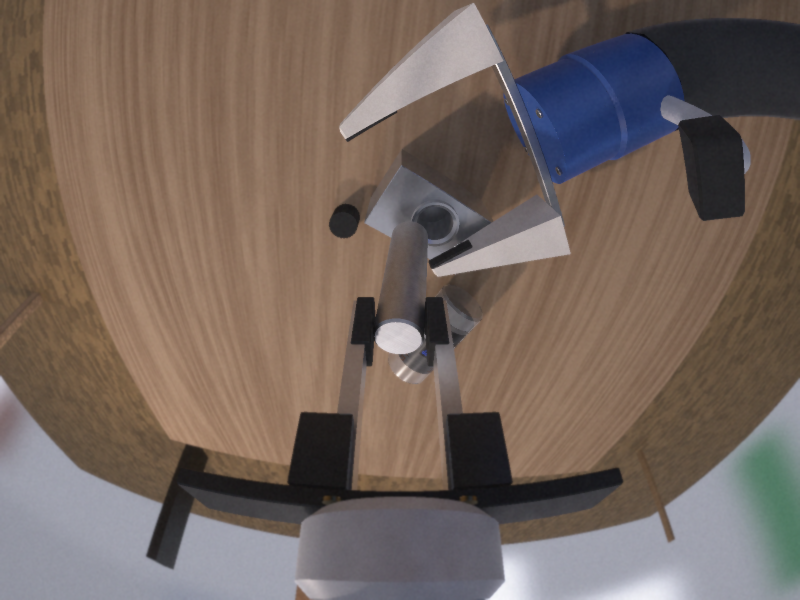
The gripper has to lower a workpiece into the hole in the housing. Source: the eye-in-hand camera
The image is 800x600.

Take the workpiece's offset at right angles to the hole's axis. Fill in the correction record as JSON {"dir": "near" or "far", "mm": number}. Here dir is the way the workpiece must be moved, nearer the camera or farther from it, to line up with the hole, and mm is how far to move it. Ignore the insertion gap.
{"dir": "near", "mm": 1.7}
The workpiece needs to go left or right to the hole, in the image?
Right
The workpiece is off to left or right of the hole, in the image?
Left
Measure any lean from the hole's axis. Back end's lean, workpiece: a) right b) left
b
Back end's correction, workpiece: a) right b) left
a
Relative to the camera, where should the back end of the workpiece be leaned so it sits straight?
Toward the camera
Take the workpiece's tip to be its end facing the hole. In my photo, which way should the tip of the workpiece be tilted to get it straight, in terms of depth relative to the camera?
Away from the camera
